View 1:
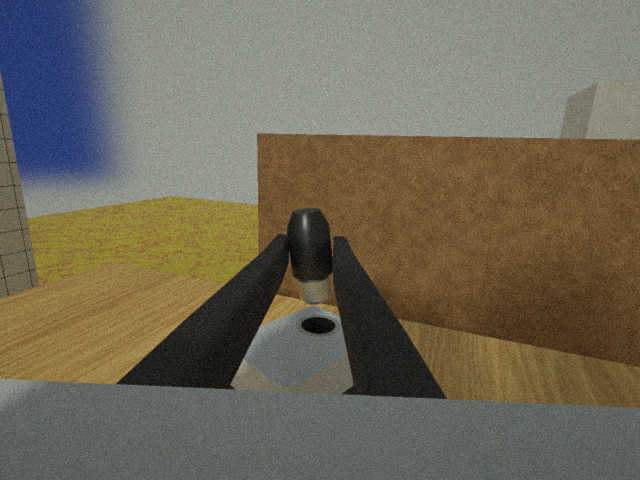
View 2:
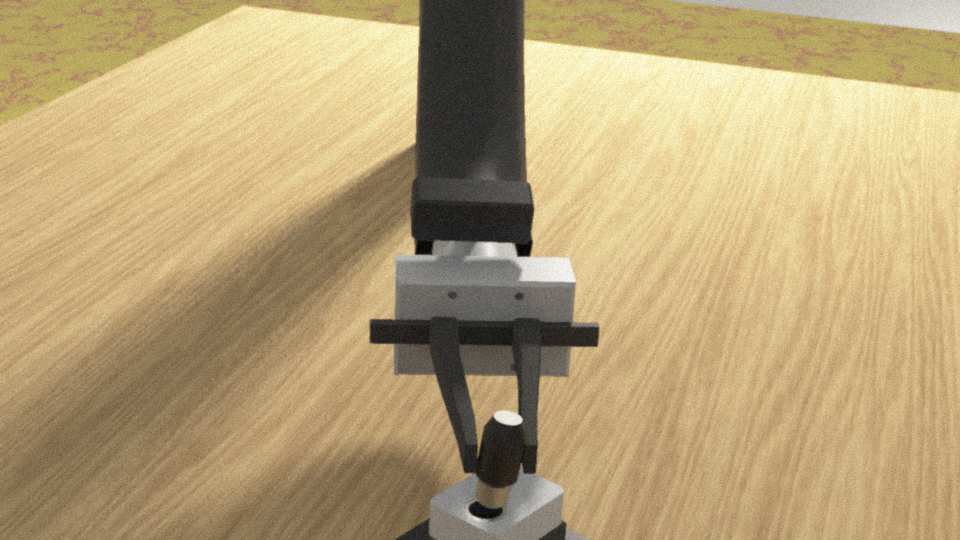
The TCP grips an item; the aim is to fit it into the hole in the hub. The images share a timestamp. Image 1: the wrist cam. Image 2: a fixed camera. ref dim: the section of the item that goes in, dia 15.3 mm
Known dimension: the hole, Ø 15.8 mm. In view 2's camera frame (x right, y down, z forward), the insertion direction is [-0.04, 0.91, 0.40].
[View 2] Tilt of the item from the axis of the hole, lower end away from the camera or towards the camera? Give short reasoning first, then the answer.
If it were straight, the item would be seen about 57° from end-on
It's seen about 60° from end-on
Its rear end leans 60 - 57 = 3° away from the camera, so its lower end points towards the camera
Answer: towards
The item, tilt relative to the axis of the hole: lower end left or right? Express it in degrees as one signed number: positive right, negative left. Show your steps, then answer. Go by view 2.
Lower end at [490, 502]
30 mm back along its center line: [502, 443]
If it were straight, that would be at [494, 443]
The difference has a component of 8.7 px right
At about 2.29 px/mm, that's 8.7 / 2.29 = 3.8 mm
Its rear end leans asin(3.8 / 30) = 7° that way, so its lower end points left
Answer: -7
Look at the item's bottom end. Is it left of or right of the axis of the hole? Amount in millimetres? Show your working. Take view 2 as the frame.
Lower end at [490, 502], hole at [485, 509]
Gap along the axis ≈ 9.1 mm
Pushed straight in, it lands at [490, 519]
Its miss has a component of 4.9 px right
Scale that way ≈ 2.23 px/mm
Offset = 4.9 / 2.23 = 2.2 mm
Answer: right, 2.2 mm
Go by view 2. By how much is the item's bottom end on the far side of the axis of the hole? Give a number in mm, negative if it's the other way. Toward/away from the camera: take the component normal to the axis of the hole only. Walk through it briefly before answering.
View 2: lower end at [490, 502], hole at [485, 509]
View 1: lower end at [315, 299], hole at [318, 325]
Let g be the gap along the axis, d the offset away from view 2's camera, and s the offset to the right in view 2
s ≈ 2.2 mm
In view 2 it looks 3.4 mm out along the axis: 0.84 g + 0.54 d = 3.4
In view 1 it looks 11.7 mm out along the axis: 0.88 g - 0.48 d + 0.05 s = 11.7
Solving: g = 9.0 mm, d = -7.7 mm
Answer: -7.7
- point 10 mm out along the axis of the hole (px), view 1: [318, 304]
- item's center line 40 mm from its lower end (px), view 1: [306, 216]
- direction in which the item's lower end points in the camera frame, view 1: [0.10, 0.96, 0.26]
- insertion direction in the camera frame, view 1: [-0.03, 0.97, 0.25]
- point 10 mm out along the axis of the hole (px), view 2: [486, 490]
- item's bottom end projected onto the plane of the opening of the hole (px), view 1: [315, 316]
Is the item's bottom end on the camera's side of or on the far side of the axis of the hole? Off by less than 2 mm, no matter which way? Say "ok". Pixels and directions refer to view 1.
far side
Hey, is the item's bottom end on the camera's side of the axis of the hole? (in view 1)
no
